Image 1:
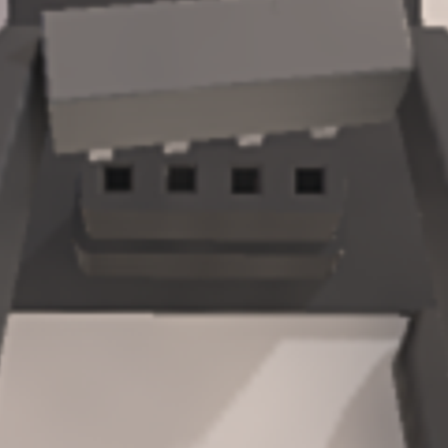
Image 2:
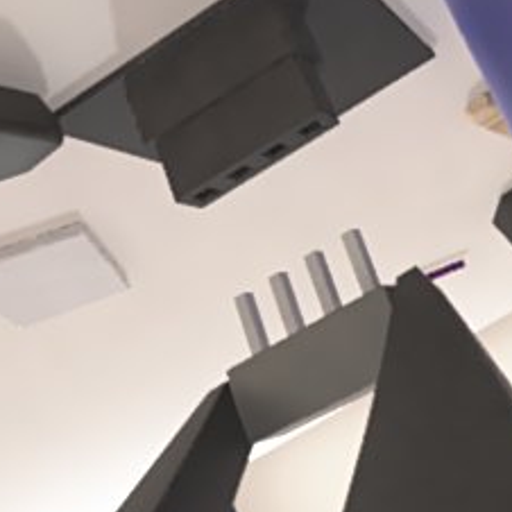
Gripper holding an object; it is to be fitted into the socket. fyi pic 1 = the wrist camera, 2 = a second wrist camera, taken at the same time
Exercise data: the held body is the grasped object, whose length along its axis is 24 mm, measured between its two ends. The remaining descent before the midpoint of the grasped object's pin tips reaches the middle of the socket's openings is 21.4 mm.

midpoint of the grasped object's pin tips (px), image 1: [211, 137]
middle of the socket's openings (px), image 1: [212, 178]
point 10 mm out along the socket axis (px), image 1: [215, 150]
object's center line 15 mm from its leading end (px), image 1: [221, 81]
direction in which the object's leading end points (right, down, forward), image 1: [-0.07, 0.38, 0.92]
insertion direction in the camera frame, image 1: [-0.03, 0.38, 0.92]
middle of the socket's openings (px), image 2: [258, 162]
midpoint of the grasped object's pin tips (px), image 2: [295, 264]
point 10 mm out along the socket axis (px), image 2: [277, 210]
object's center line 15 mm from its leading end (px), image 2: [324, 348]
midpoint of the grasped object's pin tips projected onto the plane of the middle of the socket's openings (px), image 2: [252, 157]
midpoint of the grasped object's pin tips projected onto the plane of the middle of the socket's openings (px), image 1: [207, 200]
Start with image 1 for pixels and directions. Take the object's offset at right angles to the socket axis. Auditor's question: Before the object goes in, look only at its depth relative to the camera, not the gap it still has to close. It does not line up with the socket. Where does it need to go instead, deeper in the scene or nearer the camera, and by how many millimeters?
Deeper in the scene, 2.9 mm
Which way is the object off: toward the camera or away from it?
Toward the camera, 2.9 mm.
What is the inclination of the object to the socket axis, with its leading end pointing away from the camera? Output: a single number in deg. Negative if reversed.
0
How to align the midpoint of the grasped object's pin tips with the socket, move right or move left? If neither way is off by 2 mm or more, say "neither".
neither
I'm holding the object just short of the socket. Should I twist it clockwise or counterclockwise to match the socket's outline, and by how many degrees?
Clockwise, 8 degrees.
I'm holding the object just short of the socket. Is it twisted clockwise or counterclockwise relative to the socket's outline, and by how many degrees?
Counterclockwise, 8 degrees.
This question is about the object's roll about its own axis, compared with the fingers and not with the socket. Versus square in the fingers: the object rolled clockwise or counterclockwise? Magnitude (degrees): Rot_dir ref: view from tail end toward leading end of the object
8° counterclockwise
